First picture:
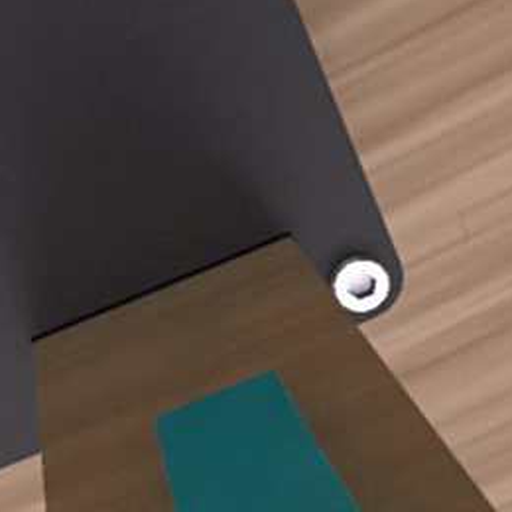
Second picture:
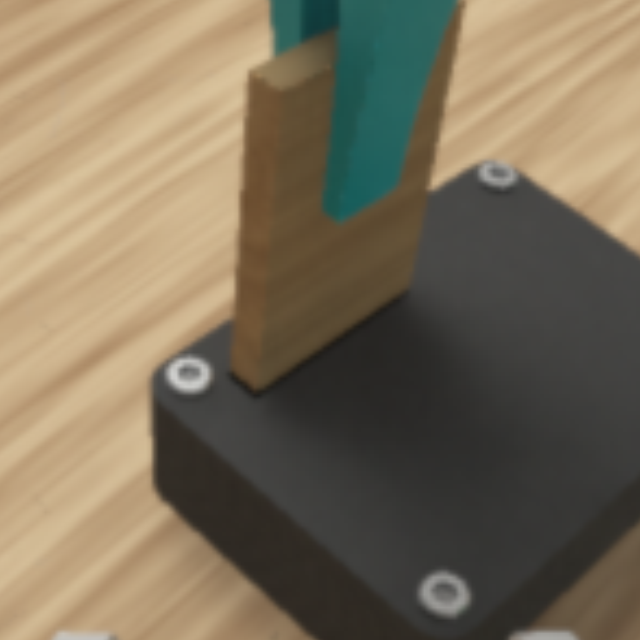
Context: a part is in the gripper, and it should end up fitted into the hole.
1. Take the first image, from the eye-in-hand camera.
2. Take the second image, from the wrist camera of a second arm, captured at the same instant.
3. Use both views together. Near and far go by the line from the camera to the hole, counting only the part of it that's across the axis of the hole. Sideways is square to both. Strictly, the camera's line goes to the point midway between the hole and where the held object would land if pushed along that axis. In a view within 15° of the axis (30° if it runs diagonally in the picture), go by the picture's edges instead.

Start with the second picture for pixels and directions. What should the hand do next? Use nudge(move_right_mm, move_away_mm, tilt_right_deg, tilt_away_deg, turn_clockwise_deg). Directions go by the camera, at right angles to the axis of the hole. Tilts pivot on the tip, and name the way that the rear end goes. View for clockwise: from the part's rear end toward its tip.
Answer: nudge(-0.2, 0.2, 0, 0, 0)
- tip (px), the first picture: (169, 310)
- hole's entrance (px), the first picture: (168, 307)
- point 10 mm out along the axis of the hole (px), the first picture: (183, 347)
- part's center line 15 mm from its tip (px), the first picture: (192, 373)
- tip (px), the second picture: (323, 327)
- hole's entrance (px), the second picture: (320, 332)
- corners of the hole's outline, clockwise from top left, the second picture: (225, 374), (380, 270), (410, 293), (255, 400)
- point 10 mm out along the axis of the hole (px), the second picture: (327, 285)
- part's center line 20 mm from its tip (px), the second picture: (336, 230)
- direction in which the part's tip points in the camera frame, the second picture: [-0.08, 0.55, 0.83]
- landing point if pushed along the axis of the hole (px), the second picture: (322, 333)
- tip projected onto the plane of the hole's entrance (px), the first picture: (167, 305)
